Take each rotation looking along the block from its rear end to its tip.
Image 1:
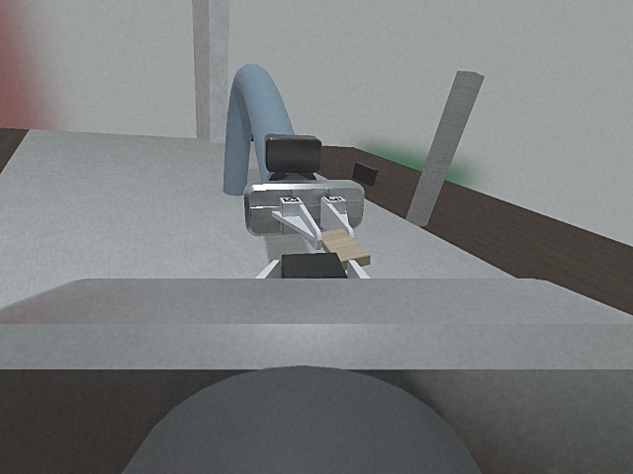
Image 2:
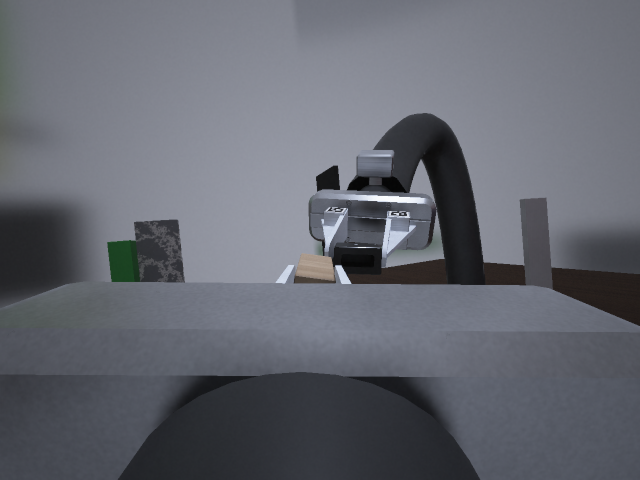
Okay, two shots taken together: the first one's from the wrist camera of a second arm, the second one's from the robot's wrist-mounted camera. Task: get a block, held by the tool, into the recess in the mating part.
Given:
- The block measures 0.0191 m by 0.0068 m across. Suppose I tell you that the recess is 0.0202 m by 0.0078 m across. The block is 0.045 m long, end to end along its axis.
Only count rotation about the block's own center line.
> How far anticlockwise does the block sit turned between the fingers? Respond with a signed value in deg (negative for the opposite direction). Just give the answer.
-7.5
